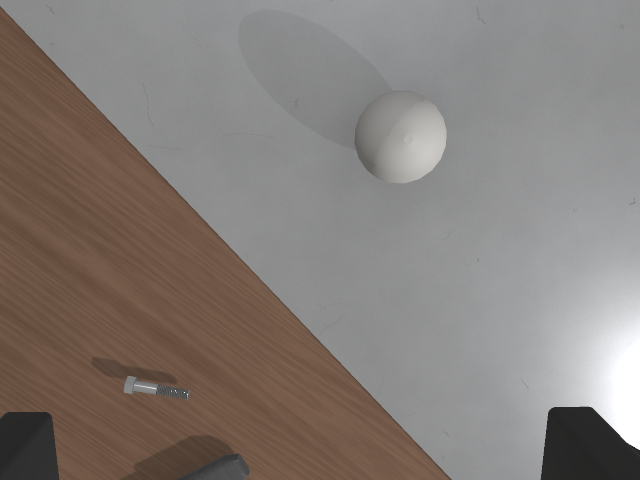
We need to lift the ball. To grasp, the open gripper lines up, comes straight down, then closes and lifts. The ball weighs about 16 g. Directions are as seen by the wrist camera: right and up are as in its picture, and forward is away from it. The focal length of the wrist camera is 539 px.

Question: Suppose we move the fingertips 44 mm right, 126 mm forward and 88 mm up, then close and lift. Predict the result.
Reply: It's held firmly, and lifts cleanly.

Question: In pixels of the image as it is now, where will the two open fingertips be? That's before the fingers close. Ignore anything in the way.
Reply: (312, 122) and (522, 123)

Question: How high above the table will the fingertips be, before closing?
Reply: 13 mm
